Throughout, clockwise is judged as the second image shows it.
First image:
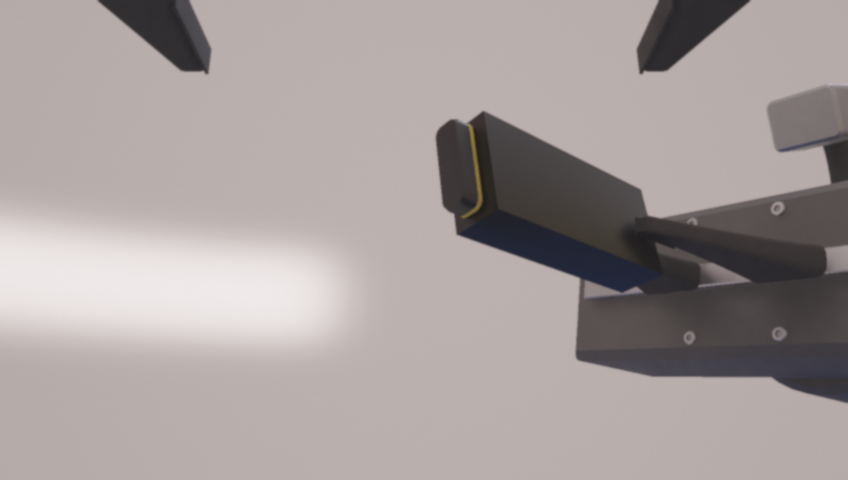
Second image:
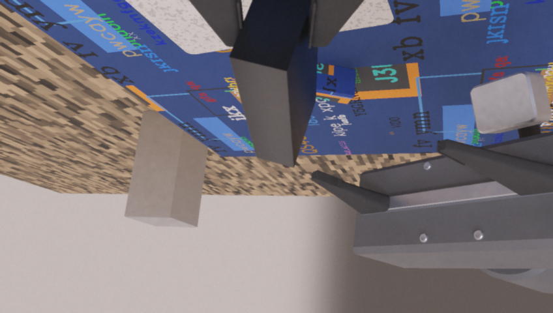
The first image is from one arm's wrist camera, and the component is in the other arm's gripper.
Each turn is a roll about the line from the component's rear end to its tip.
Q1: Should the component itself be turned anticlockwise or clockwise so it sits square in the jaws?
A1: Anticlockwise
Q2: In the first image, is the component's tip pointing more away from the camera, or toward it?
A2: Toward
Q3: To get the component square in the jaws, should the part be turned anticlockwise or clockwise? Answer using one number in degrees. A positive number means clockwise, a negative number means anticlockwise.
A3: -17.8
